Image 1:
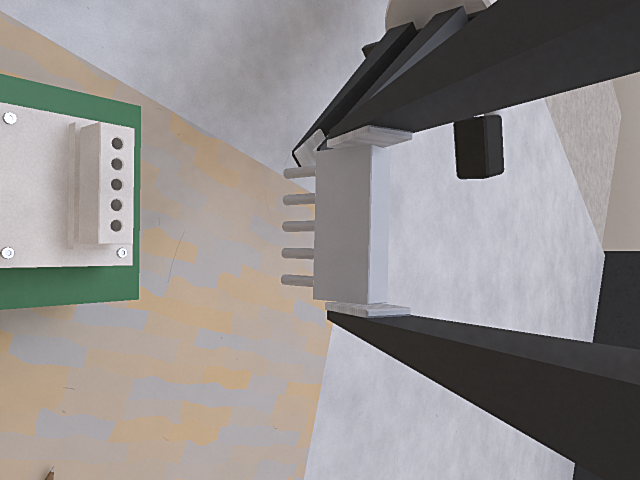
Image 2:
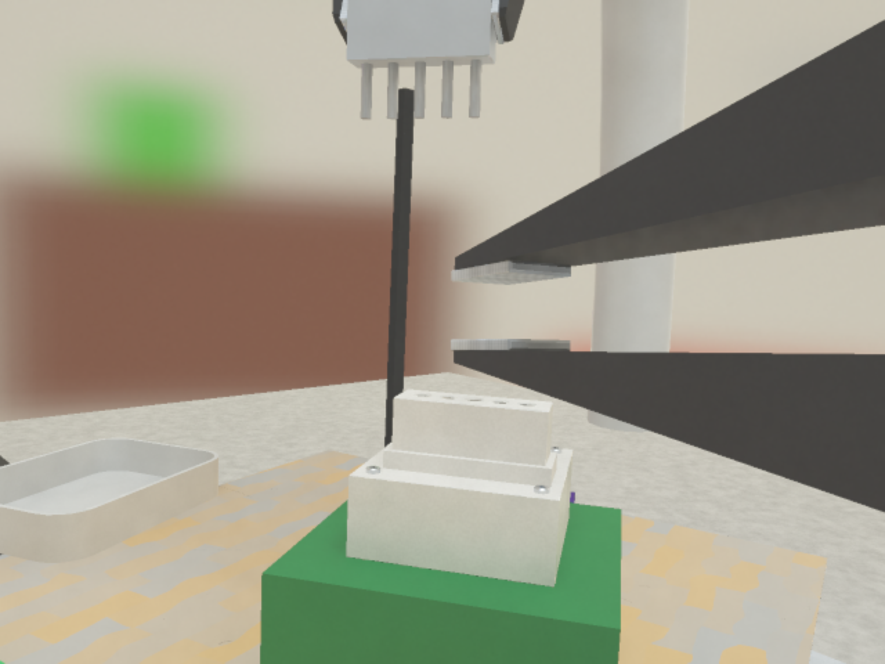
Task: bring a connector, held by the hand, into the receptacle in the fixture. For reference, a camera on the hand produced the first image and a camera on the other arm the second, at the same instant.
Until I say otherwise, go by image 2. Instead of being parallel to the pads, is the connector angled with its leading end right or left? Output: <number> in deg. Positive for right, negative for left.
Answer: 1
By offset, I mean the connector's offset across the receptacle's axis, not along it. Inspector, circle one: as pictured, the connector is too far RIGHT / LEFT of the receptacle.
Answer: Left
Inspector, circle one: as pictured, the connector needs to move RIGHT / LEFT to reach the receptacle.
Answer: Right
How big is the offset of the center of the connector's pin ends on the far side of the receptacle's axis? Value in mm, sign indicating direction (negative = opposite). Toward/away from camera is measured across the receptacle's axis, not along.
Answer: -6
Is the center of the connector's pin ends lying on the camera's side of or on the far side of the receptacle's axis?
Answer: camera's side
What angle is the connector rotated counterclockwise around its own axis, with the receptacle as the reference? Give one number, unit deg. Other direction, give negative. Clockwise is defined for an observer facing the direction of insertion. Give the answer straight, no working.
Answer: -1
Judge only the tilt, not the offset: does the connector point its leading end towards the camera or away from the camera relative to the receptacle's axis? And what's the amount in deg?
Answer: 0 degrees
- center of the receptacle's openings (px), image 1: (117, 184)
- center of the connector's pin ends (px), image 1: (285, 226)
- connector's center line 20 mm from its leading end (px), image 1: (337, 225)
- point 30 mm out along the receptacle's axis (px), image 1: (160, 178)
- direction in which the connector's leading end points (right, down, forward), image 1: [-0.76, 0.00, 0.65]
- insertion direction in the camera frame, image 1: [-0.76, 0.01, 0.65]
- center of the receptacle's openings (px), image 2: (474, 399)
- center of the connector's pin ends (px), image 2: (419, 118)
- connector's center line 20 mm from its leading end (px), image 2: (421, 45)
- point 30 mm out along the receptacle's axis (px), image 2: (479, 300)
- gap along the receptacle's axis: 81 mm
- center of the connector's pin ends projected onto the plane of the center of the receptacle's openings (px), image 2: (407, 400)
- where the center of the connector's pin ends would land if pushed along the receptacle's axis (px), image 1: (140, 231)
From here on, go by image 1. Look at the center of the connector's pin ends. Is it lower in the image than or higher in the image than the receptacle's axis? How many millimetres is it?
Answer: 19 mm lower
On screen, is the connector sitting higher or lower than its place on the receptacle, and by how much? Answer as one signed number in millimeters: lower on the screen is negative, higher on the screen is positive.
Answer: -19 mm
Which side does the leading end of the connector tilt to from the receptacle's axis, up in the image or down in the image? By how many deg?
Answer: 1 degree up
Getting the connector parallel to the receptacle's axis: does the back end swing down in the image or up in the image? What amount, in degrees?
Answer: 1 degree up
